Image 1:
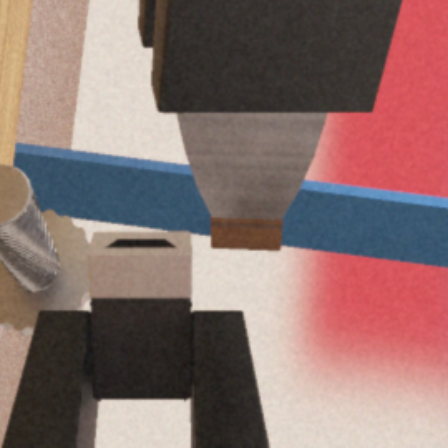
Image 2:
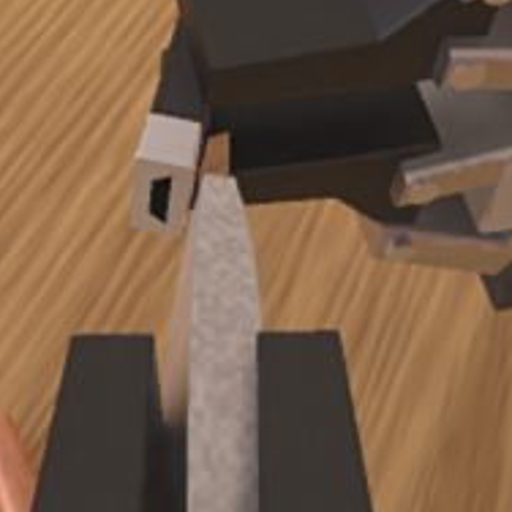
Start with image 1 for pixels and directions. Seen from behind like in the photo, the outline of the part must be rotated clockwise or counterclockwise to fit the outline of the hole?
counterclockwise
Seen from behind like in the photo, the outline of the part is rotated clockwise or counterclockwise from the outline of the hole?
clockwise
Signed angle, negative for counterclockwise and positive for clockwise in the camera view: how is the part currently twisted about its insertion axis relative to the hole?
4.7°
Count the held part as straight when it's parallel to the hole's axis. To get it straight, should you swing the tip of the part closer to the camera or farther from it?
closer
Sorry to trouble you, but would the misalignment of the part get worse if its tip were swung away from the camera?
Yes
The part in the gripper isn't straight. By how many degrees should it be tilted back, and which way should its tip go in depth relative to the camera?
9.9°, tip toward the camera
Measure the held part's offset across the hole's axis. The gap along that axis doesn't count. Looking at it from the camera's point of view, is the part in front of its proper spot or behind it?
front
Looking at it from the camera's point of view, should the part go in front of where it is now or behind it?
behind
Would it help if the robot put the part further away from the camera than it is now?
Yes
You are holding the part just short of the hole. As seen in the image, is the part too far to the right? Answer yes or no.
Yes
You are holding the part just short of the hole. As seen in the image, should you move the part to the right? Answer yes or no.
No
